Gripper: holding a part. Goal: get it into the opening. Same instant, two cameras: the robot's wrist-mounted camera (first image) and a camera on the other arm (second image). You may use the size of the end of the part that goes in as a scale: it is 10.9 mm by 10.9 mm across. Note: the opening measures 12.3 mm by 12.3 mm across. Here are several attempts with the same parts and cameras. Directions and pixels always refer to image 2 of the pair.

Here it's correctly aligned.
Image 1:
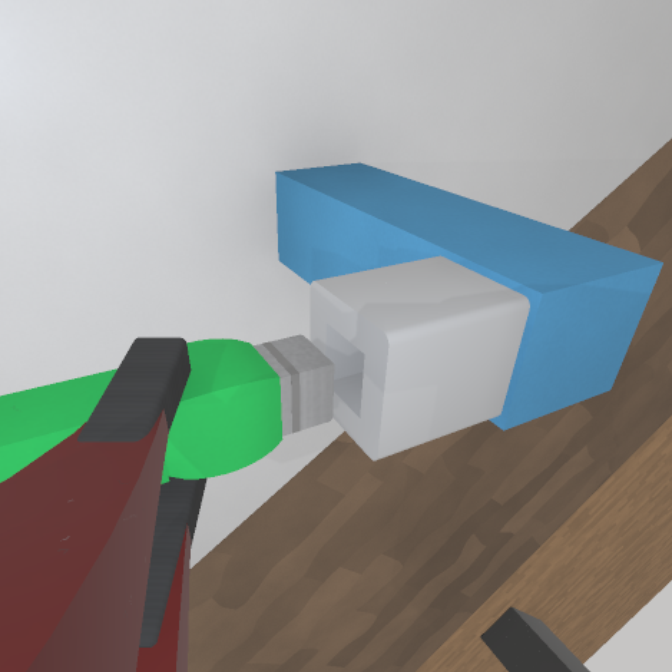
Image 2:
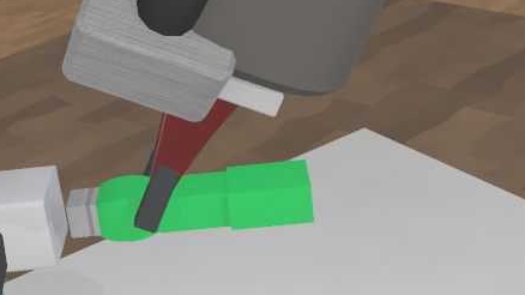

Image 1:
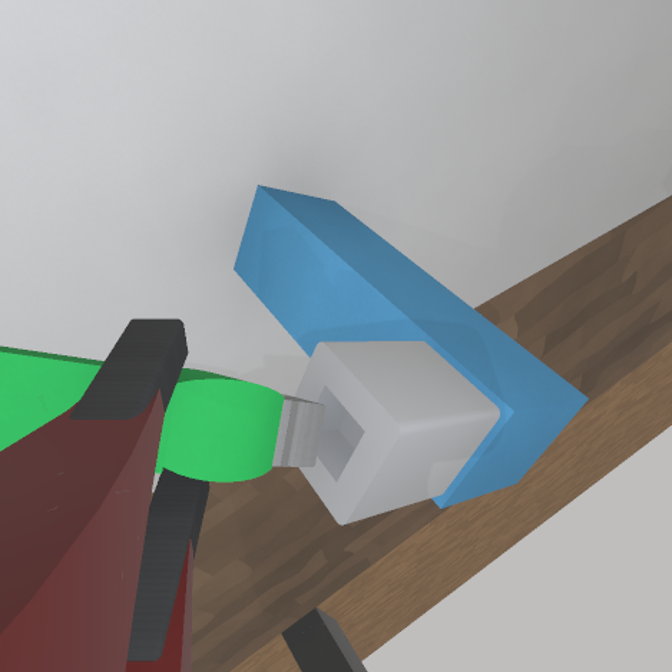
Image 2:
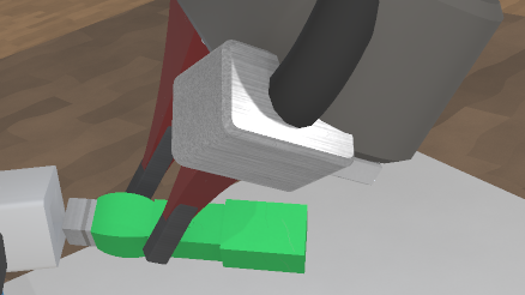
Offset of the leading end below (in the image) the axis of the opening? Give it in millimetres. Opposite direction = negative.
2.2

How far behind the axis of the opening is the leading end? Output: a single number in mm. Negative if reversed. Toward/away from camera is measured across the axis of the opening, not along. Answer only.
3.6

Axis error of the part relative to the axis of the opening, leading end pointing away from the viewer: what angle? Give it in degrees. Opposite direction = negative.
4

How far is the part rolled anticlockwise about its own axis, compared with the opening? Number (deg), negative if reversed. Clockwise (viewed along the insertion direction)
31

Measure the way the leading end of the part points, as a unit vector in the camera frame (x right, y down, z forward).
[-0.98, -0.04, 0.18]

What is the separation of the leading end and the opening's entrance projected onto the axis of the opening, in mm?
3.0 mm

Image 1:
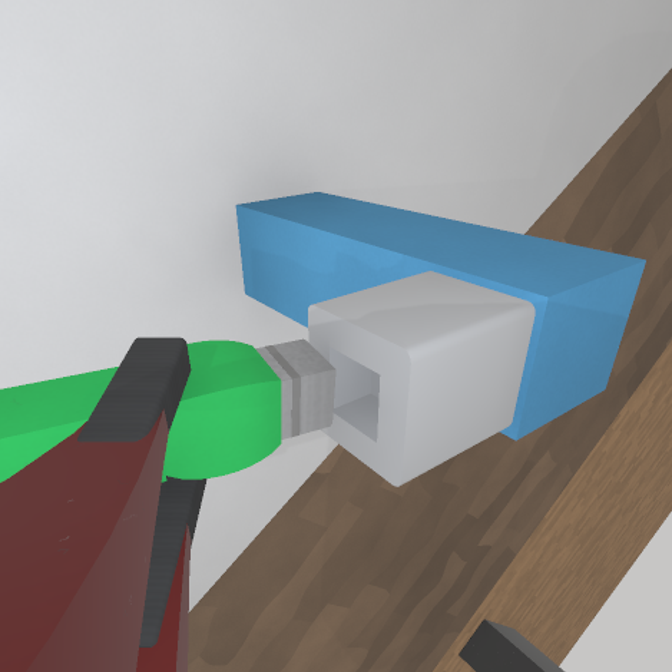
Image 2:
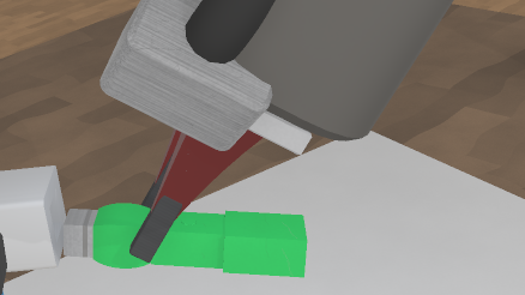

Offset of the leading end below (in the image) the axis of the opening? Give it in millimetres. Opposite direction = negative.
5.4

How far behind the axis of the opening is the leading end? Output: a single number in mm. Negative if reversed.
2.7

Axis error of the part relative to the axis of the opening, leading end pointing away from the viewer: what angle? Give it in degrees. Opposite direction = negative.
-3

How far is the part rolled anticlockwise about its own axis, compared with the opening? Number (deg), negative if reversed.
-4

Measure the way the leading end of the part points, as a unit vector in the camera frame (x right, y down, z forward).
[-1.00, -0.05, 0.05]

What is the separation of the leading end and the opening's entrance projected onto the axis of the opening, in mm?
2.2 mm
